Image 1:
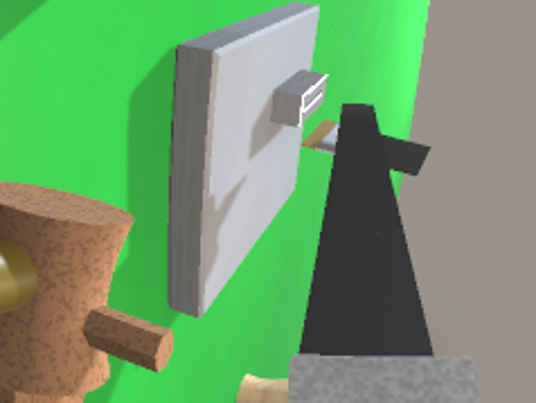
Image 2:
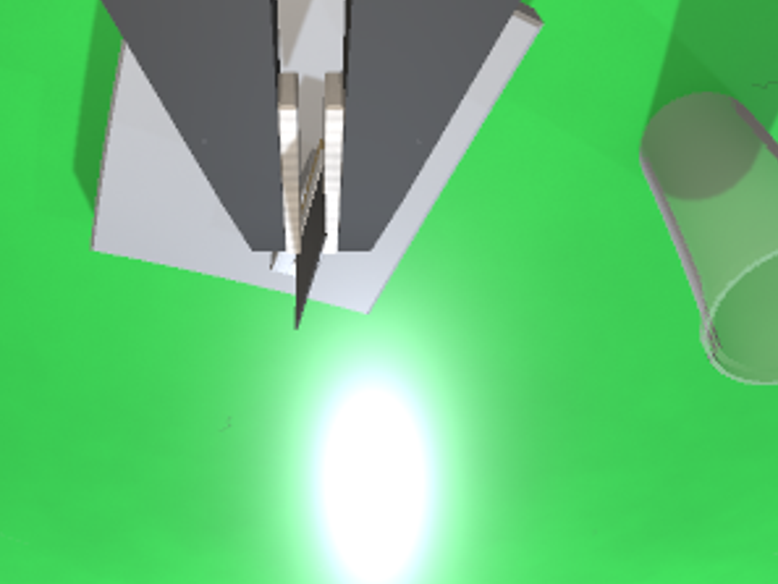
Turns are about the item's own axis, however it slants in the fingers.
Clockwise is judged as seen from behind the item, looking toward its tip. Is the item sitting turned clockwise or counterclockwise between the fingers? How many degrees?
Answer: Clockwise, 14°

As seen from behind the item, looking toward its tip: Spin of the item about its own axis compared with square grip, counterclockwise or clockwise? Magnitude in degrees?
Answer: Clockwise, 14°

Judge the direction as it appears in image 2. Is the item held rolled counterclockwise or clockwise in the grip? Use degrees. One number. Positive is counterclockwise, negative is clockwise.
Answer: -14
